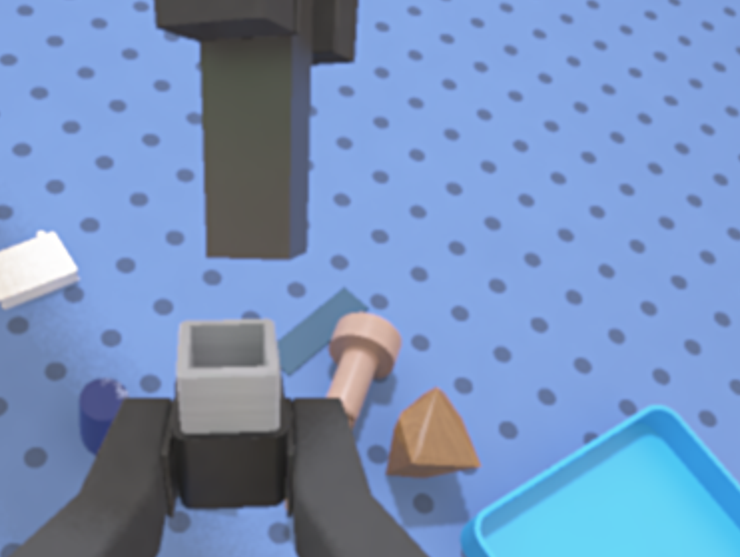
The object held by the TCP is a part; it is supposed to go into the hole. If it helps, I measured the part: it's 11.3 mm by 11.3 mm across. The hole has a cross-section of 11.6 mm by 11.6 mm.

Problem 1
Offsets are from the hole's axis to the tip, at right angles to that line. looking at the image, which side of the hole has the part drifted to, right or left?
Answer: right

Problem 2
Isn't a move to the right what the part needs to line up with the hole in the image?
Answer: No

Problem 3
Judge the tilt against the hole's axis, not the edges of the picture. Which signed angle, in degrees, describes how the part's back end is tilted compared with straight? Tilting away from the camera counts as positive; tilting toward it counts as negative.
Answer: +20.7°

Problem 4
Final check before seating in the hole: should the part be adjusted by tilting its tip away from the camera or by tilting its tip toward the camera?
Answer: It should be adjusted by tilting its tip 20.7° away from the camera.
